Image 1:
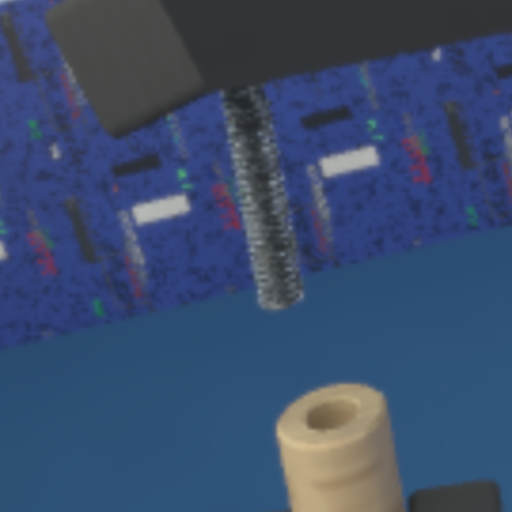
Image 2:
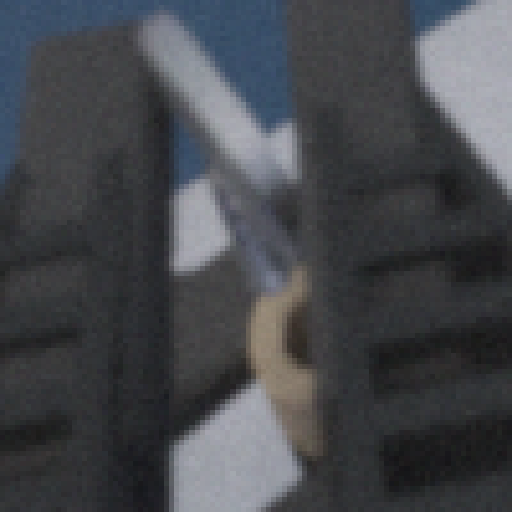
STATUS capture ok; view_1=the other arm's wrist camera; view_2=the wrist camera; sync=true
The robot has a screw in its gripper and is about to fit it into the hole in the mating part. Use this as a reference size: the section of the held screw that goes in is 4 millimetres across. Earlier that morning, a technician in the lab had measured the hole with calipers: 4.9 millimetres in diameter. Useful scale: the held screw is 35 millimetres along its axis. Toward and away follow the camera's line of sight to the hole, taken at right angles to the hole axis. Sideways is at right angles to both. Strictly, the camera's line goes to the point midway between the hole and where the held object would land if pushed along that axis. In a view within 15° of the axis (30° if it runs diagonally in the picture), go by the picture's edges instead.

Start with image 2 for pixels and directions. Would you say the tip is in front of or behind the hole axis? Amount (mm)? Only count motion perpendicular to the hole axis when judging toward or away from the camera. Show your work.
Image 2: tip at (269, 269), hole at (309, 333)
Image 1: tip at (282, 300), hole at (331, 412)
Let g be the gap along the axis, d the offset away from image 2's camera, and s the offset to the right in image 2
s ≈ -1.3 mm
In image 2 it looks 5.1 mm out along the axis: 0.25 g + 0.97 d + 0.02 s = 5.1
In image 1 it looks 10.0 mm out along the axis: 0.86 g + 0.13 d + 0.49 s = 10.0
Solving: g = 12.0 mm, d = 2.2 mm
=> 2.2 mm behind
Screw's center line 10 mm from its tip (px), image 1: (262, 193)
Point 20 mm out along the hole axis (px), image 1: (293, 206)
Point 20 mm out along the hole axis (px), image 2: (284, 256)
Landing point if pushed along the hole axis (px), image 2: (285, 313)
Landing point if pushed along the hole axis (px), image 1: (305, 423)
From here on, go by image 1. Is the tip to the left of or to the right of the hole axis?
Left
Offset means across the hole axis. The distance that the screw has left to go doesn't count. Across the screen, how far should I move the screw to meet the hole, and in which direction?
2.4 mm to the right
